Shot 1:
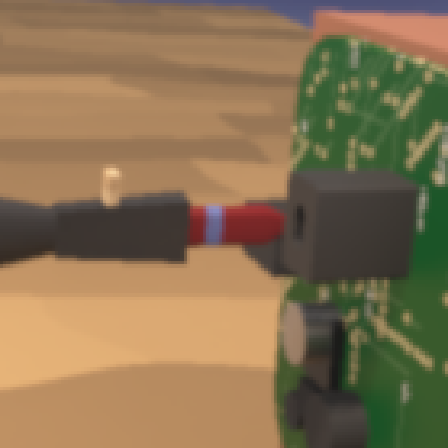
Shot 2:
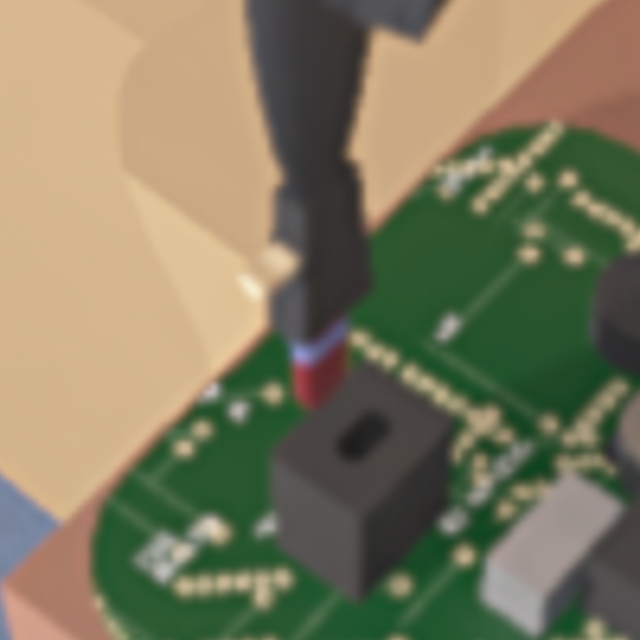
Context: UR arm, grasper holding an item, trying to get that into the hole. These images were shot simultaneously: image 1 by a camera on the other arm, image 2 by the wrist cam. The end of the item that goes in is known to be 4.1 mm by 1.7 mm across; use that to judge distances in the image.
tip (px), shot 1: [282, 224]
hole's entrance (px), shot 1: [298, 226]
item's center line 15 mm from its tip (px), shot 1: [133, 228]
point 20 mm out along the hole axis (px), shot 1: [104, 232]
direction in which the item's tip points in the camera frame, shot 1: [0.93, -0.03, 0.38]
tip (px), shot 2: [321, 398]
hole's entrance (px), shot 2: [363, 435]
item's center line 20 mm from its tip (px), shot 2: [318, 203]
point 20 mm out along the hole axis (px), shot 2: [366, 246]
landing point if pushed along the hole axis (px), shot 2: [321, 424]
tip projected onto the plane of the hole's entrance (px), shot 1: [310, 223]
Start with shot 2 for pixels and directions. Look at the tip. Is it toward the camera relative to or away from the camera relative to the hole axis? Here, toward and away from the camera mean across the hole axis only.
away
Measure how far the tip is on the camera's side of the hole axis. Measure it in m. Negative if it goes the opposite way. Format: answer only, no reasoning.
-0.0009
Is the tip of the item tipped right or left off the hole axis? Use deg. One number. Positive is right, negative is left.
0
